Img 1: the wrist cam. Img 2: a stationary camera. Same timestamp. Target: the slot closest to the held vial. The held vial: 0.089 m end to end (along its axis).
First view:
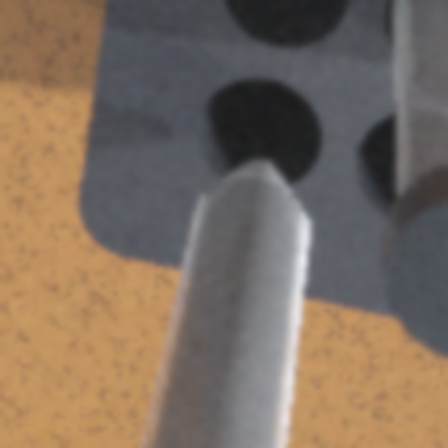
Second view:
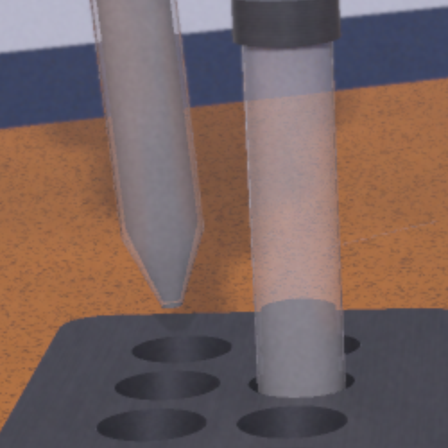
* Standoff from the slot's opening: 6 mm

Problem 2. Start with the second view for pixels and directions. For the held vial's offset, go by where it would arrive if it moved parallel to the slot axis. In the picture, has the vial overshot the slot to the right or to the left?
It has overshot to the left.
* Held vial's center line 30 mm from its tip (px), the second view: (143, 82)

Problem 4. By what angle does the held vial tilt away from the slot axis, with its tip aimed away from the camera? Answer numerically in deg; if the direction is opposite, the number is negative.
-1
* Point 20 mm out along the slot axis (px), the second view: (174, 201)
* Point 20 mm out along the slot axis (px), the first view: (243, 230)

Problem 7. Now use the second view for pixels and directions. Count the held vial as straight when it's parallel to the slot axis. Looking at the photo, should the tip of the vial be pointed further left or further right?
It should be pointed further left.

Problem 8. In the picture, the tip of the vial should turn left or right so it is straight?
left
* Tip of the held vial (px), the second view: (171, 305)
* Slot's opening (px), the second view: (181, 349)
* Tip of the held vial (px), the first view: (260, 171)
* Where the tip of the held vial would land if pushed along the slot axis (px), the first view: (264, 144)
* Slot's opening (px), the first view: (259, 135)
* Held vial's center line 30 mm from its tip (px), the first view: (228, 360)
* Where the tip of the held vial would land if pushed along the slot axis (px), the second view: (174, 350)
